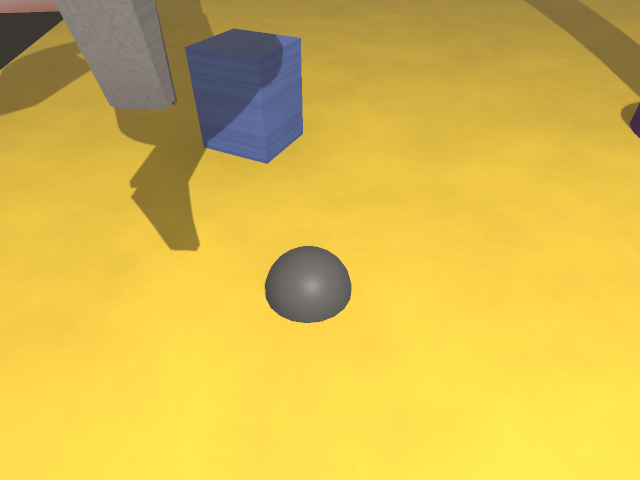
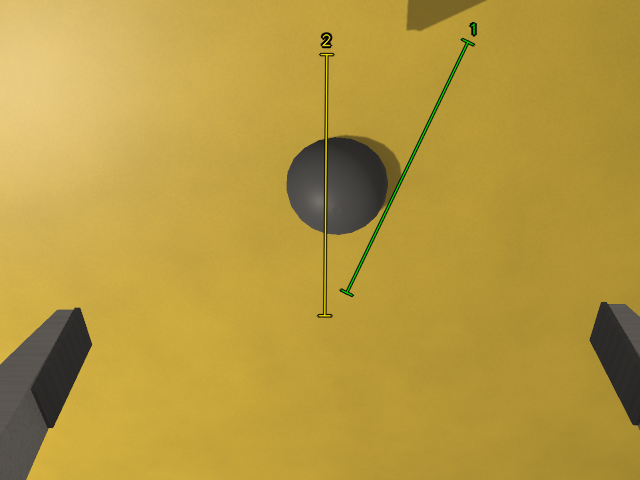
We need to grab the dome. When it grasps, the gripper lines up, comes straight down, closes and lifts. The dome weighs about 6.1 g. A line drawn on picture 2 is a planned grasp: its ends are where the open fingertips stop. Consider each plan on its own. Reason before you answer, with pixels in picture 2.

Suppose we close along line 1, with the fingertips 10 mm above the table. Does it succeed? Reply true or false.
Open fingertips: (346, 292) and (467, 42)
Way in: clear.
The fingers overlap it by 2 mm from their tips.
They only catch its edge, so the first finger pushes it aside.
Answer: false

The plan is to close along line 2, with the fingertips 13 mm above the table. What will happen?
Open fingertips: (324, 315) and (326, 54)
Way in: clear.
The fingers overlap it by 4 mm from their tips.
They meet a corner or a slope.
That's too steep for friction to hold.
Answer: It slips out of the fingers as they lift.
